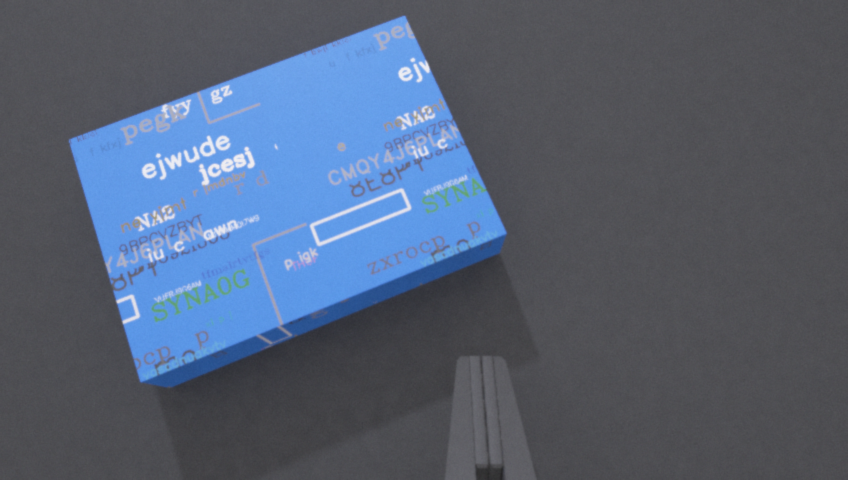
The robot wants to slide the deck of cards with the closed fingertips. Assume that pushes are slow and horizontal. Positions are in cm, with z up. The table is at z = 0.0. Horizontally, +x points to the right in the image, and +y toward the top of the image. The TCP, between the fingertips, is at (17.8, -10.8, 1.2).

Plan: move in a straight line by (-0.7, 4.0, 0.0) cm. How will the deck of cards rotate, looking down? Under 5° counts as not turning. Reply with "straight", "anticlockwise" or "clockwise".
anticlockwise

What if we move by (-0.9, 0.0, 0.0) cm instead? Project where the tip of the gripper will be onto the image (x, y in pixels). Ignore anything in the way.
(437, 363)

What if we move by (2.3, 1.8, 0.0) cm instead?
(584, 279)

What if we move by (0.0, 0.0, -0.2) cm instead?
(479, 364)

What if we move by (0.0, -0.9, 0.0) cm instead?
(481, 407)
